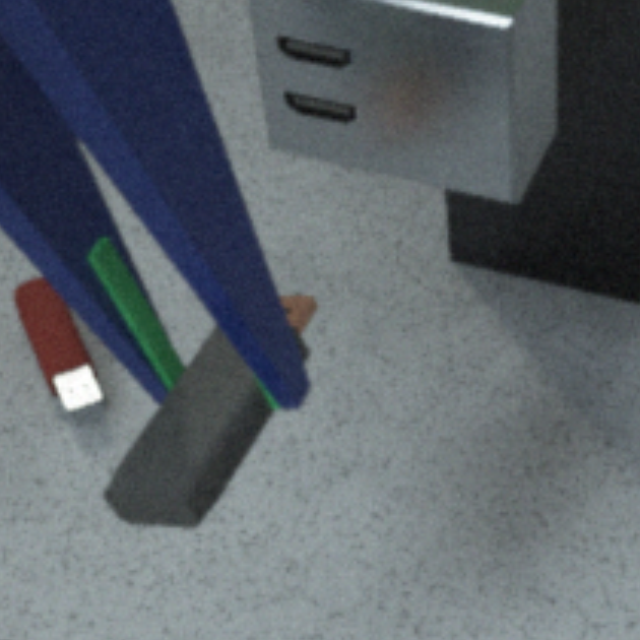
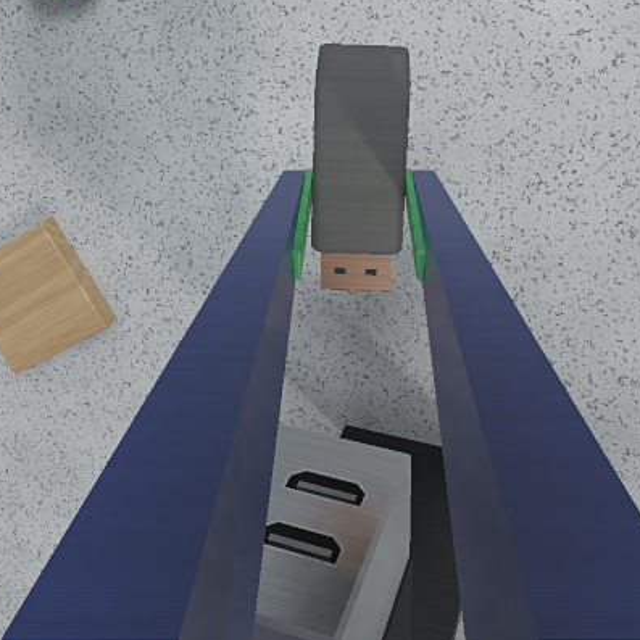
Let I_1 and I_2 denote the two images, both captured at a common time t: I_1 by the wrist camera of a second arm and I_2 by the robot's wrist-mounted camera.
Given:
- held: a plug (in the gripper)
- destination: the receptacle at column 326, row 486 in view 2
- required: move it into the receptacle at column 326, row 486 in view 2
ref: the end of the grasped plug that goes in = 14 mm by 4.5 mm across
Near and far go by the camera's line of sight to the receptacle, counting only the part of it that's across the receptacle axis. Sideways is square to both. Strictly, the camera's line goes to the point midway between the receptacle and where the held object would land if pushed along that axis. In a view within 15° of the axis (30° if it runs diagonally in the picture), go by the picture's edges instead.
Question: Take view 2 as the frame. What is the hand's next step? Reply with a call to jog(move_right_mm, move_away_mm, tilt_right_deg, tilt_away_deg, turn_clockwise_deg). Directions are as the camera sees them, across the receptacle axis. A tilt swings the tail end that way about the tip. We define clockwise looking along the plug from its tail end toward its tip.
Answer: jog(-5.7, -23.7, -2, -1, 19)
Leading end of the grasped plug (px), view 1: (286, 303)
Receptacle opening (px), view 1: (320, 108)
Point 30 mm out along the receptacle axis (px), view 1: (248, 212)
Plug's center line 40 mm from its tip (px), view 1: (178, 468)
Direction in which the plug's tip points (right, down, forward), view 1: [0.31, -0.66, 0.68]
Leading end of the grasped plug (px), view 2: (354, 285)
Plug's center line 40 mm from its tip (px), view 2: (362, 95)
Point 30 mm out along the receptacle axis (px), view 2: (324, 339)
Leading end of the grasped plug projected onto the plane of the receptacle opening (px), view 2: (355, 401)
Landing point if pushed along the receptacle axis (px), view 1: (346, 209)

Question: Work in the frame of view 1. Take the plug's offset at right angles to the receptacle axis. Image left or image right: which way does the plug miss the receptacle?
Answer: Image right

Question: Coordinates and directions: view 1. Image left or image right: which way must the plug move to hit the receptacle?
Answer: Image left

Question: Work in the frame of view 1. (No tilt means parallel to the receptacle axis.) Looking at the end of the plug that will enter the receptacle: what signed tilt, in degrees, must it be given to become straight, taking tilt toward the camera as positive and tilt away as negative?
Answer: -2°

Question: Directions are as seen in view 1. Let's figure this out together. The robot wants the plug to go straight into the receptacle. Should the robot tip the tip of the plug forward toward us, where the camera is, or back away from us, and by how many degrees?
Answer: Back away from us, 2 degrees.
